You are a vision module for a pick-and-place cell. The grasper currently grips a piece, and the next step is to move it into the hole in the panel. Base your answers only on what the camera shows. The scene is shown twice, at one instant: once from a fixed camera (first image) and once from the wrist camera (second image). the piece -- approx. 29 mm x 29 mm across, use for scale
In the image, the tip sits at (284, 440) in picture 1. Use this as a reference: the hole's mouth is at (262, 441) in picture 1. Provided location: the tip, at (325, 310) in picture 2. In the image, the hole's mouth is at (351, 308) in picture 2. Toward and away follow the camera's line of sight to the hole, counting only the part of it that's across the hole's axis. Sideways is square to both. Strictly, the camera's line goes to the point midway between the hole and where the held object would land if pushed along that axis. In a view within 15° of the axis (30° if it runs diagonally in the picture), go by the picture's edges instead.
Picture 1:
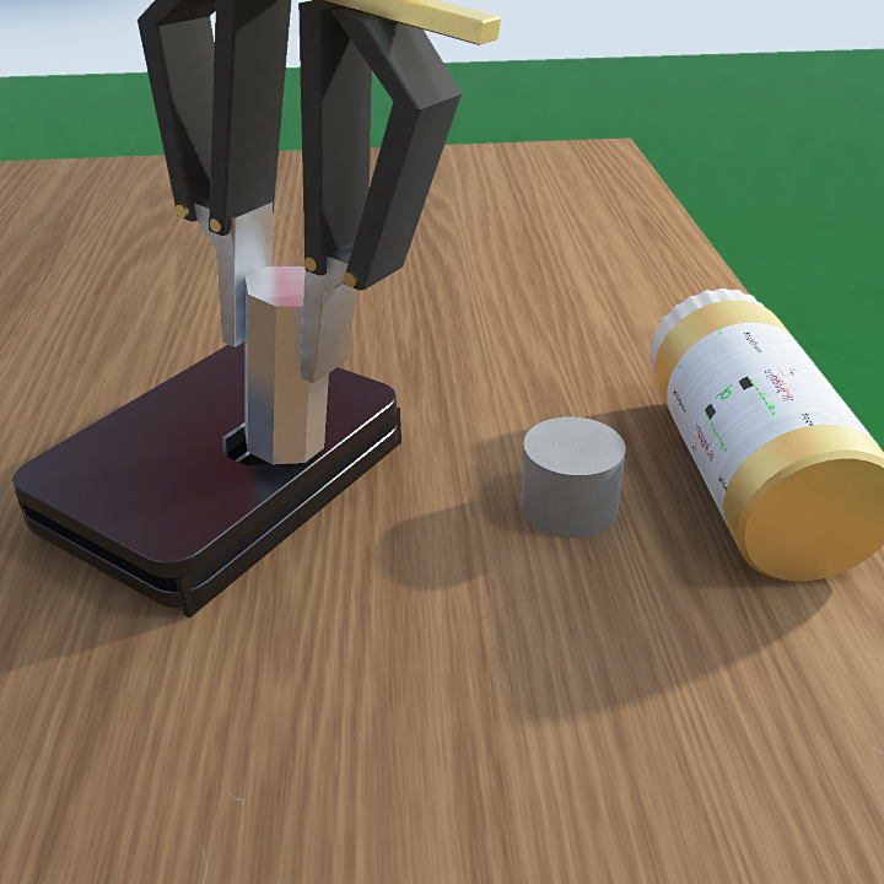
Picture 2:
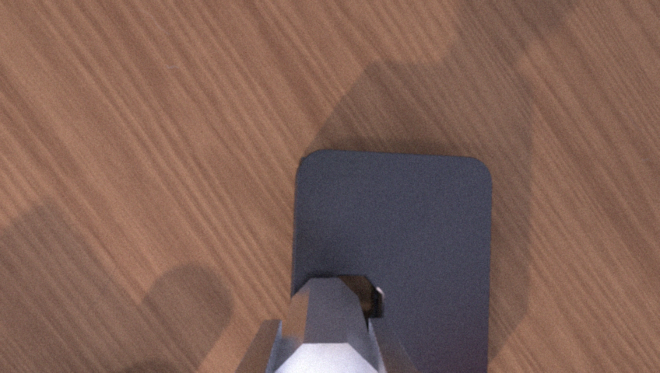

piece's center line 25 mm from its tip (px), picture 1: (286, 386)
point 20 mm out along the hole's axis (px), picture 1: (256, 398)
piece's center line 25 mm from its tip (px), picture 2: (325, 333)
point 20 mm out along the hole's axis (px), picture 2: (361, 322)
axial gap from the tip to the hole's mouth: 5.7 mm
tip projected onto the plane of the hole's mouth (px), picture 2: (323, 307)
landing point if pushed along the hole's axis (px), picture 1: (286, 452)
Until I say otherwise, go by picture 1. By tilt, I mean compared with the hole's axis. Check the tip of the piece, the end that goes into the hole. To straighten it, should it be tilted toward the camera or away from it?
Toward the camera
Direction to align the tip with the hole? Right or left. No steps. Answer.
left
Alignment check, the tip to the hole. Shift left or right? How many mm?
8.4 mm left
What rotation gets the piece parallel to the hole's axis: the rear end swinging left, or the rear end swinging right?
left
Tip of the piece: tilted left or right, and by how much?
Left by 7°
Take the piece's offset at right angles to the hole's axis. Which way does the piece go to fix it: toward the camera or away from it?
Away from the camera, 9.8 mm.
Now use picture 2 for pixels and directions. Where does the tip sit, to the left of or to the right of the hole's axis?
left
